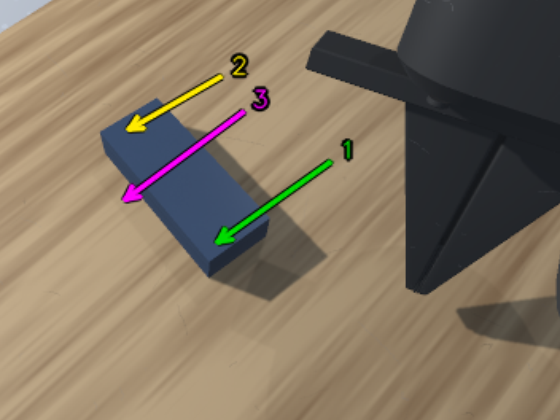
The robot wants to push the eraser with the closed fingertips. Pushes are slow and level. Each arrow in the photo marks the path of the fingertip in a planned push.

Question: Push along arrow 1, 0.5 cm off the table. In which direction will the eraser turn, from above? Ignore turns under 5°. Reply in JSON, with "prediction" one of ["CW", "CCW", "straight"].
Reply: {"prediction": "CW"}
